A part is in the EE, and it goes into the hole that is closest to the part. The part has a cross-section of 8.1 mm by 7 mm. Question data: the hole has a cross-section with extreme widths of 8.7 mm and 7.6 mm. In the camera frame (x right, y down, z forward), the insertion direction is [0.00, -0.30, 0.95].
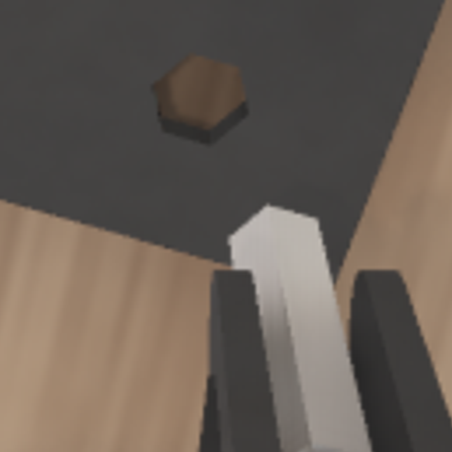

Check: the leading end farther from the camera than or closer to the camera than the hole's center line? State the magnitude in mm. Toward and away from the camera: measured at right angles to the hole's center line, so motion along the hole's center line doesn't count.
7 mm farther
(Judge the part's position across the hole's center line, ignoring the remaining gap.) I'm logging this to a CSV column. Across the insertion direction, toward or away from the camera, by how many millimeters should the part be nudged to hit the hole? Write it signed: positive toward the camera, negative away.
7
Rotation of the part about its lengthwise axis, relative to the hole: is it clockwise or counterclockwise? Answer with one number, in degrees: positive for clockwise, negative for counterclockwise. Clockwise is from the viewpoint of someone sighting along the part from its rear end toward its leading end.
-1
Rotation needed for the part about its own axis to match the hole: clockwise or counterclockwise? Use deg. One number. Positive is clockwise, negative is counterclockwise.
+1
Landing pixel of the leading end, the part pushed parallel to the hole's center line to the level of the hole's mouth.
(263, 166)
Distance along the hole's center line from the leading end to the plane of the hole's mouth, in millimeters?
16 mm
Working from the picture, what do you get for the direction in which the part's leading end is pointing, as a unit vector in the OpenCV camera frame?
[0.00, -0.30, 0.96]
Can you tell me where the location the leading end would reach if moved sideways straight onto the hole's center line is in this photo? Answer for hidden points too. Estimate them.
(209, 178)
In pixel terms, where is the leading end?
(278, 250)
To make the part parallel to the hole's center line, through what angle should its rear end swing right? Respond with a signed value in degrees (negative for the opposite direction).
0
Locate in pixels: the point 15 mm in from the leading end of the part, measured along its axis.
(295, 341)
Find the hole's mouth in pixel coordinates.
(200, 100)
